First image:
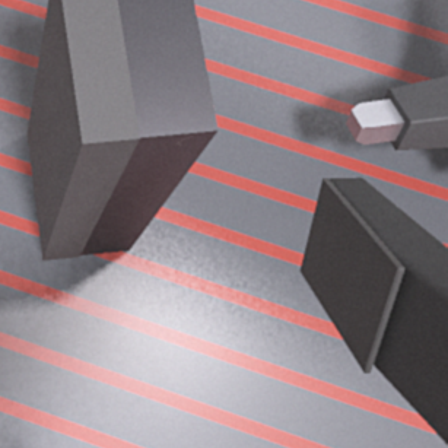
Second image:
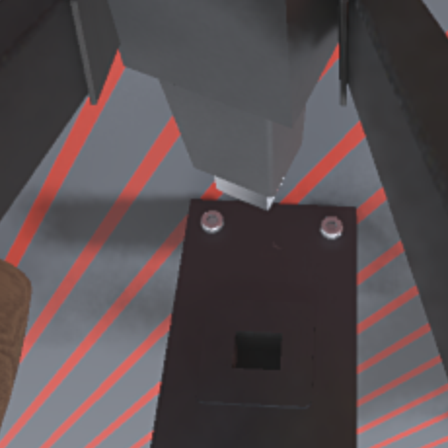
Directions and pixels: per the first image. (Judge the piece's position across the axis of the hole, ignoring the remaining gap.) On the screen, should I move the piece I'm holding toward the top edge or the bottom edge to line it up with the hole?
top
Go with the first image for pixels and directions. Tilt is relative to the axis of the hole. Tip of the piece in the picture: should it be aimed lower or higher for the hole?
higher
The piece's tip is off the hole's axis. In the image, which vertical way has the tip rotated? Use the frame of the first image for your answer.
Down
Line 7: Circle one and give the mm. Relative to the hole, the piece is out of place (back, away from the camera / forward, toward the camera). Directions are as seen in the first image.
Back, away from the camera, 3.9 mm
